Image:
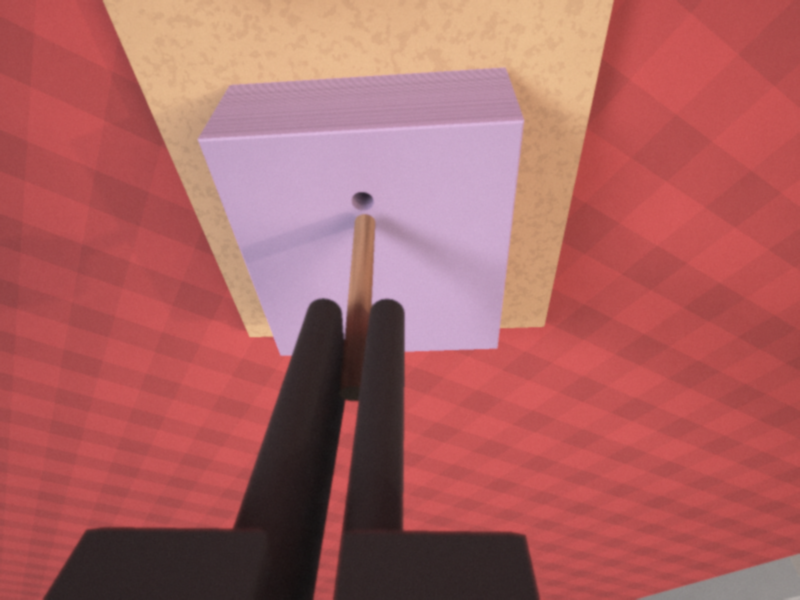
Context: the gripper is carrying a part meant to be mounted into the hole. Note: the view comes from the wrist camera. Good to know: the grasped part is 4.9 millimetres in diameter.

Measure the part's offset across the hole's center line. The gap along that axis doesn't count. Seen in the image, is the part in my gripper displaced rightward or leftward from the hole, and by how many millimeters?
Rightward, 1 mm
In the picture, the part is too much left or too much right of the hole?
Too much right
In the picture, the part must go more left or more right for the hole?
More left
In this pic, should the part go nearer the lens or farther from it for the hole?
Nearer
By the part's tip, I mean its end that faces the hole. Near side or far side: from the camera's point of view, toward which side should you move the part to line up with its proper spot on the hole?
Near side
